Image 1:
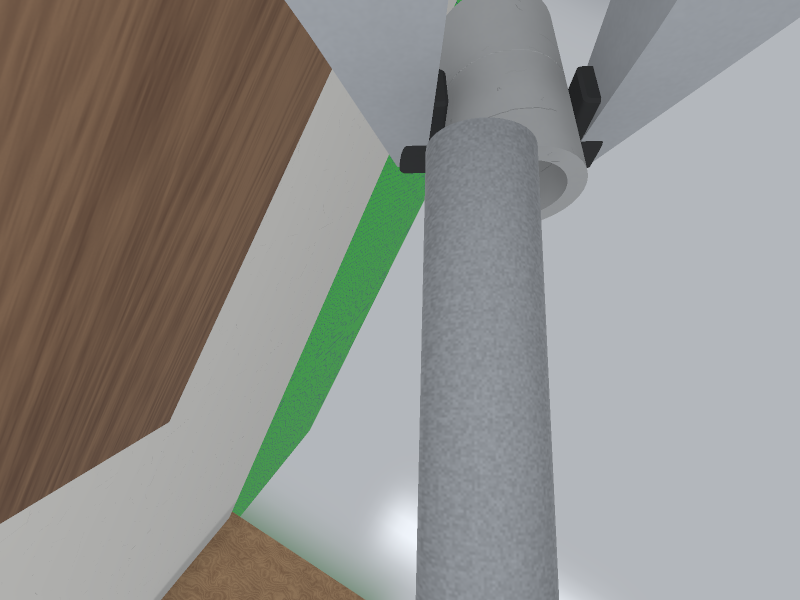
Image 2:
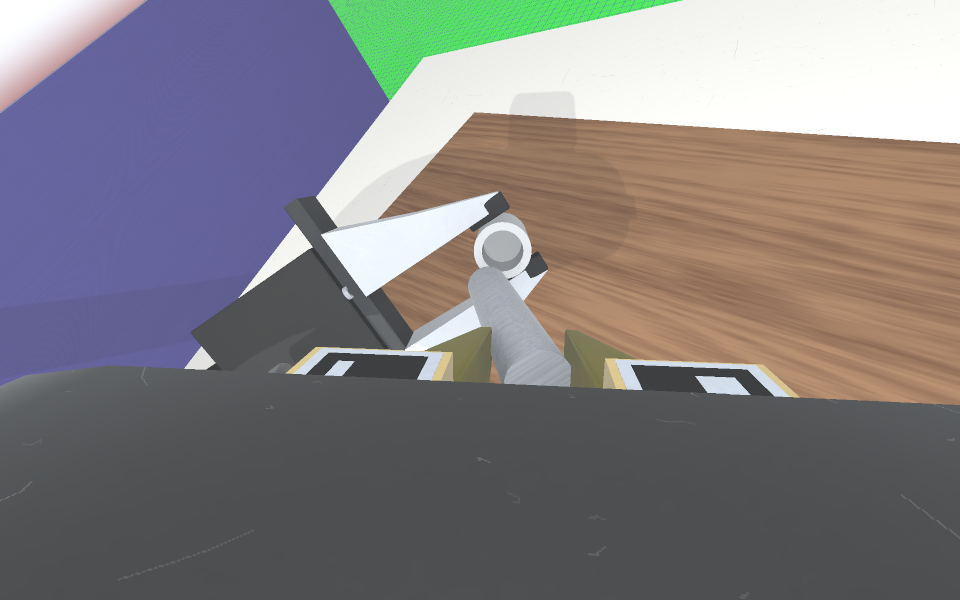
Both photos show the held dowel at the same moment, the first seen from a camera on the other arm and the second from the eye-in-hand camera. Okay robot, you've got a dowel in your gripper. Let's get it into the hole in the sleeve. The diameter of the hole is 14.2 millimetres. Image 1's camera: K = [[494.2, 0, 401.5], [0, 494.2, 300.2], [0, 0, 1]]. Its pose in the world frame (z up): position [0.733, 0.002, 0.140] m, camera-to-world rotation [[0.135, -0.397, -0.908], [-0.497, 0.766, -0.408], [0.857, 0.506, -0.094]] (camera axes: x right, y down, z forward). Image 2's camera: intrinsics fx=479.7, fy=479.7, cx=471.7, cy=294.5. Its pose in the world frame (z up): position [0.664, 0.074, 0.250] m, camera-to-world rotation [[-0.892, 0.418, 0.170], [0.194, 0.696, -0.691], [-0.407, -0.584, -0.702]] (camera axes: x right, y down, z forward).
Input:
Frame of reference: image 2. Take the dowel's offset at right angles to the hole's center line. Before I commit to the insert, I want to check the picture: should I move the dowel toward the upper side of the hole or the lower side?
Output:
Move it toward the upper side in the picture.
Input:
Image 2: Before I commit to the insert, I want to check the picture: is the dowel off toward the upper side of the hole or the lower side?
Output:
It's off toward the lower side in the picture.
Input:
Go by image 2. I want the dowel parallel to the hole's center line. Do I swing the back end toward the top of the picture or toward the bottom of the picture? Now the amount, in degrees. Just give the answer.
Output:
0.5° down
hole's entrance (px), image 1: (517, 191)
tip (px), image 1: (480, 151)
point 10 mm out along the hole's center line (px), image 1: (527, 251)
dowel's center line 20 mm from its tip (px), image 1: (482, 305)
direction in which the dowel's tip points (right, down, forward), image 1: [0.03, -0.96, 0.27]
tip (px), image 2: (487, 286)
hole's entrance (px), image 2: (502, 251)
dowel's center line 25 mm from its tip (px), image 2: (498, 306)
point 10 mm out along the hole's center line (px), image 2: (502, 256)
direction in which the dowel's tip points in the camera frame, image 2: [-0.10, -0.26, 0.96]
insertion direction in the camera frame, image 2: [0.06, -0.27, 0.96]
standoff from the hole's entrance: 1.5 mm
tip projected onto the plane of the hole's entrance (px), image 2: (487, 284)
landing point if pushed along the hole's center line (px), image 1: (479, 142)
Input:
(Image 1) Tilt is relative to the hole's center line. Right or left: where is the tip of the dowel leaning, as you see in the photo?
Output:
right
